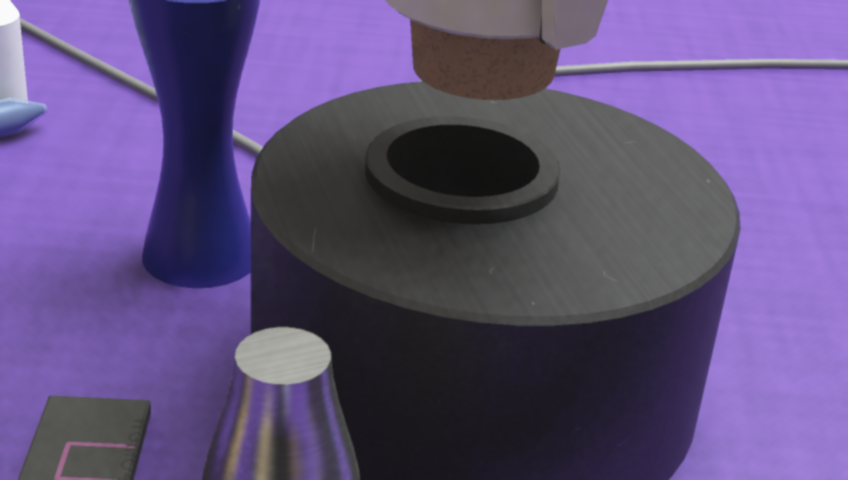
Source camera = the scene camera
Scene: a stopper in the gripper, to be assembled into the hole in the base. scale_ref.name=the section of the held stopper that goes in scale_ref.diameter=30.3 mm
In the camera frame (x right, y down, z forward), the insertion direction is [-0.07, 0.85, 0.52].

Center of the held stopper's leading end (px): (483, 68)
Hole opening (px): (463, 158)
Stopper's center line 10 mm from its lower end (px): (487, 20)
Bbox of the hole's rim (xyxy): [387, 124, 539, 196]
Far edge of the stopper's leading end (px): (486, 39)
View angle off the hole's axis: 62°
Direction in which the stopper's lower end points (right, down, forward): [-0.05, 0.84, 0.54]
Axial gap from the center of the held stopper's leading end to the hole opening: 19.5 mm
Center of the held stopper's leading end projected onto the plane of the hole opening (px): (474, 156)
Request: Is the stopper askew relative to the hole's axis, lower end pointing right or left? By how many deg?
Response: 1° right
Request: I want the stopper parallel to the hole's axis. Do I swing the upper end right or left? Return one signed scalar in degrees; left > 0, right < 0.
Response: -1
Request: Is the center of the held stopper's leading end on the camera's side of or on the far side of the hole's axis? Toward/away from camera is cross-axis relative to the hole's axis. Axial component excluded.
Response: Far side
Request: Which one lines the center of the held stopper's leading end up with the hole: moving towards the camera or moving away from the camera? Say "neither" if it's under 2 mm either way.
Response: neither
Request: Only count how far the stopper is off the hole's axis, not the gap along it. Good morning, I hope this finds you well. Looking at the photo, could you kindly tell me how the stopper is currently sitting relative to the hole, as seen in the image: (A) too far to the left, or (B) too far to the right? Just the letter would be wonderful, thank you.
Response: B
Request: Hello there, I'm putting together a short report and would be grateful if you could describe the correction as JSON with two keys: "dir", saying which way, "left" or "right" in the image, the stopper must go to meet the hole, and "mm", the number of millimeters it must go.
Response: {"dir": "left", "mm": 2.3}
